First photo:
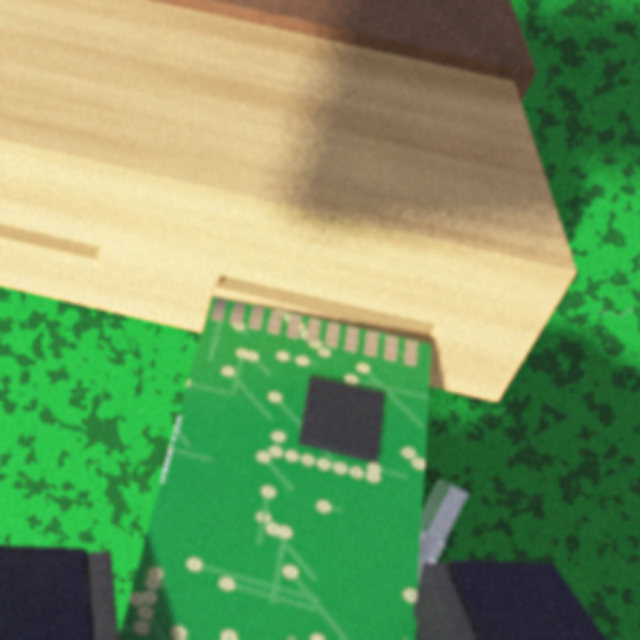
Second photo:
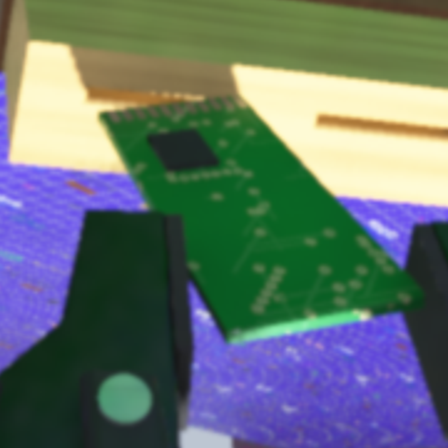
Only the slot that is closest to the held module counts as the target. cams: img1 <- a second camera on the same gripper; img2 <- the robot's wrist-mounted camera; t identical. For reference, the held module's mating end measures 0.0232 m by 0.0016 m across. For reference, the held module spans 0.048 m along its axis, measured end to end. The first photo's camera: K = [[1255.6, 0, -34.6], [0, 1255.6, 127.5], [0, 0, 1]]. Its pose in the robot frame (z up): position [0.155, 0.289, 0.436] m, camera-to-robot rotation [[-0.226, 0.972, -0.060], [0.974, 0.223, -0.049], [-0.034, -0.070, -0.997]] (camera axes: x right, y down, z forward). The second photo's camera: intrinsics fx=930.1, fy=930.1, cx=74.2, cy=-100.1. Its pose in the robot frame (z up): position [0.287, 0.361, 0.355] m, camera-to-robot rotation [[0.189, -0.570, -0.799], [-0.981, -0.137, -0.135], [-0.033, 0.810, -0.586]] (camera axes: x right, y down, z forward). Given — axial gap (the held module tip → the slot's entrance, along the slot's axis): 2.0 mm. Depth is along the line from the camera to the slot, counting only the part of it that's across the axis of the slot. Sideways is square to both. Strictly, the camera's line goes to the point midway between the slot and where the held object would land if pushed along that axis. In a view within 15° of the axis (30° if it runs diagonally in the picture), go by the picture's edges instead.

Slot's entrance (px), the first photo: x=325, y=310
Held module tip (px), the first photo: x=317, y=323
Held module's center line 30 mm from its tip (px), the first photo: x=281, y=544
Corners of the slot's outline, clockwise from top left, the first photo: x=221, y=278, x=436, y=328, x=429, y=341, x=217, y=291
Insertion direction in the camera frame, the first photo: [0.17, -0.57, 0.80]
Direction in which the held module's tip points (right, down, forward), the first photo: [0.33, -0.54, 0.78]
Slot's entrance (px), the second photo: x=161, y=102
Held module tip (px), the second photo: x=170, y=106
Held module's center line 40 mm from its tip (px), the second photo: x=294, y=272
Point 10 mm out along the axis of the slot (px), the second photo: x=174, y=134
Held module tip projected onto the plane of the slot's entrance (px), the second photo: x=167, y=100
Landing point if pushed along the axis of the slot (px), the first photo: x=316, y=310
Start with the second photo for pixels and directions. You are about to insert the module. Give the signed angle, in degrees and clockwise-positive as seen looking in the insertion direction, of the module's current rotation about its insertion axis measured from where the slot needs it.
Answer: -9°
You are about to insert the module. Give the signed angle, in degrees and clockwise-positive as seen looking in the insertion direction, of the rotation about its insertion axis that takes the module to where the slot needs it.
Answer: +9°
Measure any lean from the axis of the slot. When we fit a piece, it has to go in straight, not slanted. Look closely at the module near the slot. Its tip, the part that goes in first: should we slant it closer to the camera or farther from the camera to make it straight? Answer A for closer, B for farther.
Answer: B
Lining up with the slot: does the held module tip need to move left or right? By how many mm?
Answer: Left, 0.9 mm
